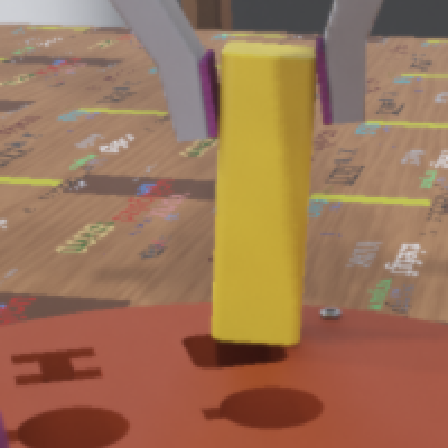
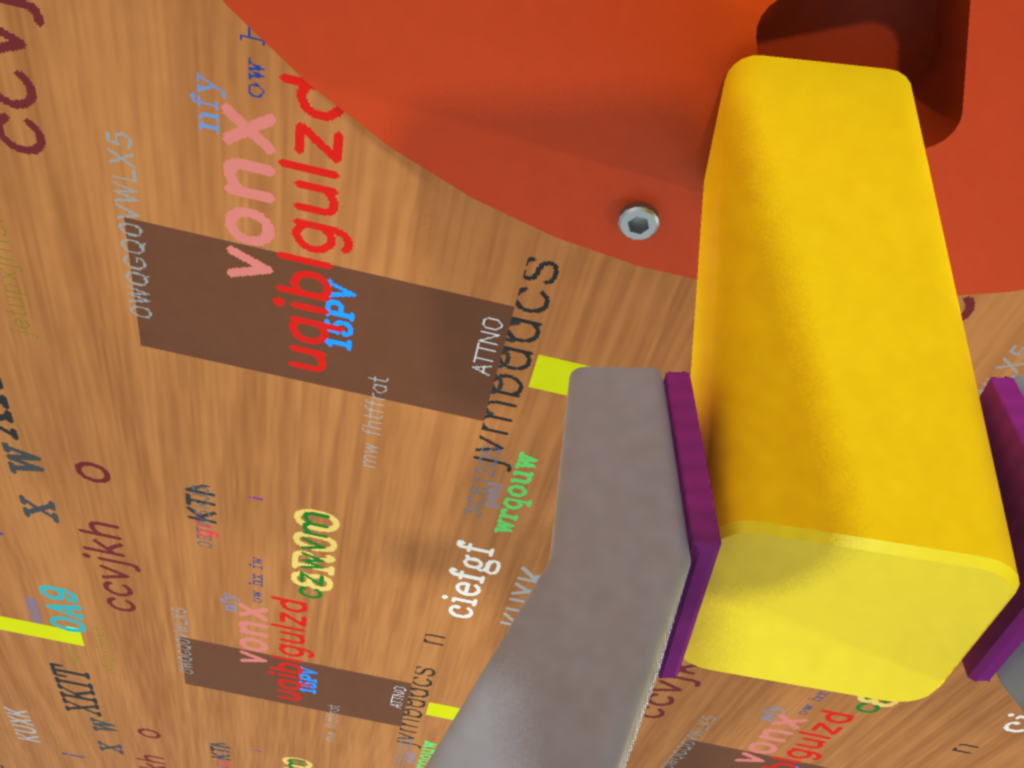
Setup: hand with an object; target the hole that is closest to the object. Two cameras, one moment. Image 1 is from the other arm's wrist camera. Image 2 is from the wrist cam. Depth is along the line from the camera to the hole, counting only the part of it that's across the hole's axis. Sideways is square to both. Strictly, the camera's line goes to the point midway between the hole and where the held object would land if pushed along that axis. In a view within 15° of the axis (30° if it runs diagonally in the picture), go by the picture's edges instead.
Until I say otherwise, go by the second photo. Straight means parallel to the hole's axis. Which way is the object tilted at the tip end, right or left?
Right

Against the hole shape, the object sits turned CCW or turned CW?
CW

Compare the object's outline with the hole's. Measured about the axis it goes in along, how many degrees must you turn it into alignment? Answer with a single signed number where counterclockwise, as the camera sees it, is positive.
+17 degrees

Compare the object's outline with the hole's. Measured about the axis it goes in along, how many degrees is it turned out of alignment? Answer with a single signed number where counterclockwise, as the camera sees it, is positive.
-17 degrees

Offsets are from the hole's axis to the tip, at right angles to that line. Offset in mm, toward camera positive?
-4.9 mm

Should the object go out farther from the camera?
No

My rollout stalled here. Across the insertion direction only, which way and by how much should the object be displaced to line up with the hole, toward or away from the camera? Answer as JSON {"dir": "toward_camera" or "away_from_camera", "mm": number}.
{"dir": "toward_camera", "mm": 4.9}

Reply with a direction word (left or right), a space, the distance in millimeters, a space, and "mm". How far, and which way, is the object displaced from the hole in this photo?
left 7.9 mm

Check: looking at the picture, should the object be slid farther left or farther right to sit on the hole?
Farther right
